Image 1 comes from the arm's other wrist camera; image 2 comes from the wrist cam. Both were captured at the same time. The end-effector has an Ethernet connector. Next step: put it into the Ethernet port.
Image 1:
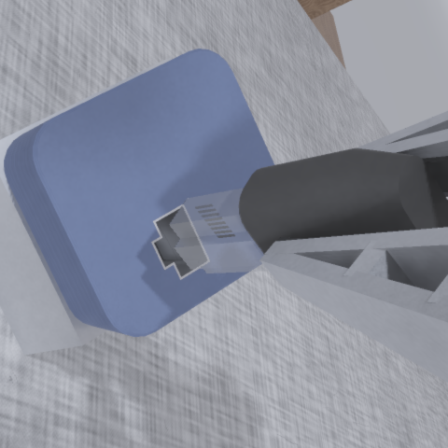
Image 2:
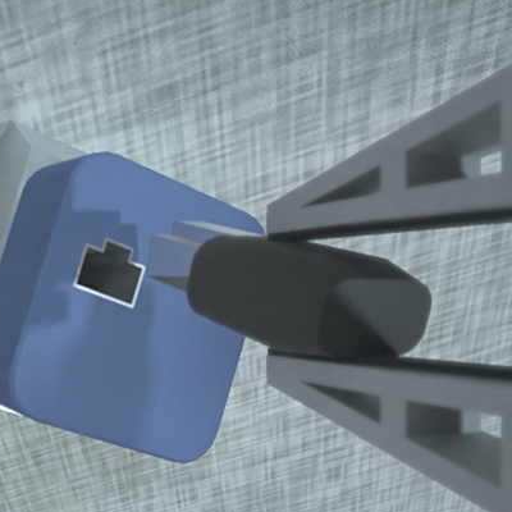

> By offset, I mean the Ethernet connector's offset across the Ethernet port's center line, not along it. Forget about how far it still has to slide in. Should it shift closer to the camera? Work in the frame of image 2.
Yes
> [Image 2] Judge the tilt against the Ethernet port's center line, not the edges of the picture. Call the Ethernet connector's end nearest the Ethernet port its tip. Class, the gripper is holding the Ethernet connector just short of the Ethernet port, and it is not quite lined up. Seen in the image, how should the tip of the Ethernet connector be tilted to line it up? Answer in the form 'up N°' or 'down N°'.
down 12°
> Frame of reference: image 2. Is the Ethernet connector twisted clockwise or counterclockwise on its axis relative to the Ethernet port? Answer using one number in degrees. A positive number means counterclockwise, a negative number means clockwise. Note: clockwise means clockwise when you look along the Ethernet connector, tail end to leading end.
18
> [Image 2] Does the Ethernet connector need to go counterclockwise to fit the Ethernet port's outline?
No
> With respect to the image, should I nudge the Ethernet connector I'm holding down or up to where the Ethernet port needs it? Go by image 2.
down
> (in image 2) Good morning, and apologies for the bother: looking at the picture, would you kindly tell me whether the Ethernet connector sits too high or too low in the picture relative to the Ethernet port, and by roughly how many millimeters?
Too high, by 3.4 mm
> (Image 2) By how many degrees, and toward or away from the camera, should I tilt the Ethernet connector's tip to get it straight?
6 degrees, toward the camera.
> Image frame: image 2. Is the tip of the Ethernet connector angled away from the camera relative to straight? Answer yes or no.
yes
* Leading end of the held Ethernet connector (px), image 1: (195, 236)
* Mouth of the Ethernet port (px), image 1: (181, 241)
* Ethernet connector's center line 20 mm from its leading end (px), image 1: (308, 223)
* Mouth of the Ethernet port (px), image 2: (109, 276)
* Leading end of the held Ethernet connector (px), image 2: (181, 255)
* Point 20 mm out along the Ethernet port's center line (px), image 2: (193, 278)
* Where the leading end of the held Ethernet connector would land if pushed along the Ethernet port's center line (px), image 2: (132, 256)
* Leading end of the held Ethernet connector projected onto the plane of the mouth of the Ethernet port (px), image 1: (155, 237)
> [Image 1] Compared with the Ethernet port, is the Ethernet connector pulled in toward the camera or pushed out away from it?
Pulled in
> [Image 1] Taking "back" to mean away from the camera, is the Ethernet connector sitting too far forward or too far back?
too far forward
